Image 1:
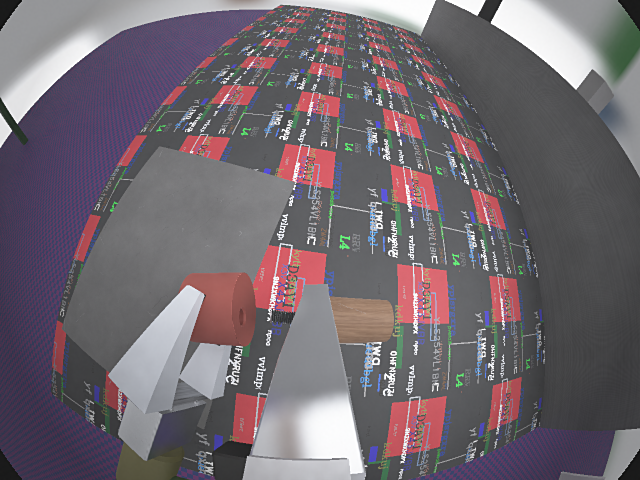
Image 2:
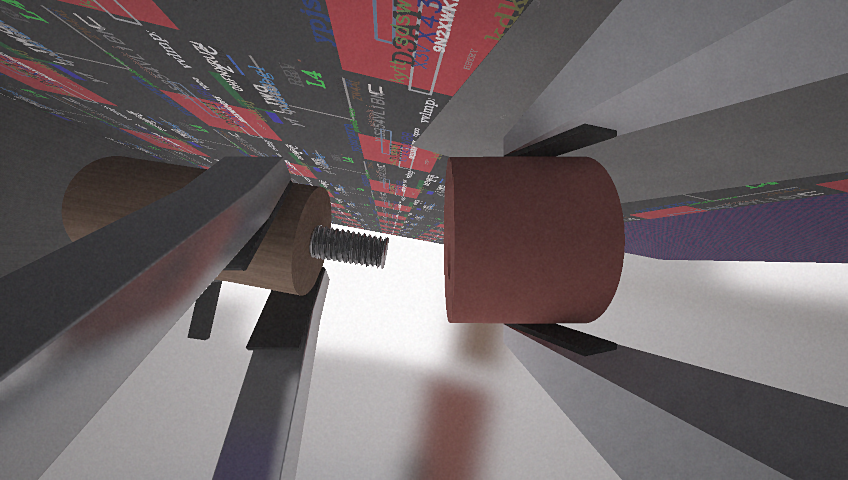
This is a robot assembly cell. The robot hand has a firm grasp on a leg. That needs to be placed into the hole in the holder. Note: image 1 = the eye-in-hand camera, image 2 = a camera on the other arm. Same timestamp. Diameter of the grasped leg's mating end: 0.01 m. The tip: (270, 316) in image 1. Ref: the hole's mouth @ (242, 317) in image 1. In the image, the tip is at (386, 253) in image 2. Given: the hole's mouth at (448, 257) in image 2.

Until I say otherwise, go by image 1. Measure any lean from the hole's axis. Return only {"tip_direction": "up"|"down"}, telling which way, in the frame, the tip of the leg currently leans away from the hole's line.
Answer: {"tip_direction": "up"}
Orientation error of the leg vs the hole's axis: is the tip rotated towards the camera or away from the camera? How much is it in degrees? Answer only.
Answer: 9.1 deg towards
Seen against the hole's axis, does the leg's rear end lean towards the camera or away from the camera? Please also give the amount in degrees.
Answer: 9.1 deg away
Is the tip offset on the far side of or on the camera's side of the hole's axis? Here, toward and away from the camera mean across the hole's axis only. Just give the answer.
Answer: far side
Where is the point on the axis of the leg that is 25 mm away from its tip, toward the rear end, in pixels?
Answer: (310, 319)
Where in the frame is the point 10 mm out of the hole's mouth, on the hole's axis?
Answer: (257, 317)
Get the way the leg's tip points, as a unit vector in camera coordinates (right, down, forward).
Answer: [-0.99, -0.09, -0.11]
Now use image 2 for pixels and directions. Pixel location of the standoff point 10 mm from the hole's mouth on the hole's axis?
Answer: (414, 257)
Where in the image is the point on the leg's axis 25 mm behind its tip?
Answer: (301, 238)
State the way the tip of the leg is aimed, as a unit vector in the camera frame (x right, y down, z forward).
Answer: [0.98, 0.17, 0.05]
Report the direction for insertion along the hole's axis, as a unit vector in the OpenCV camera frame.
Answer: [1.00, 0.00, -0.02]
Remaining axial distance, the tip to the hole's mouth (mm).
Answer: 18 mm
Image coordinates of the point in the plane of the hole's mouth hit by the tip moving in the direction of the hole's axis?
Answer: (448, 253)
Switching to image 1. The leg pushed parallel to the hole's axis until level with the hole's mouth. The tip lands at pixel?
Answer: (243, 315)
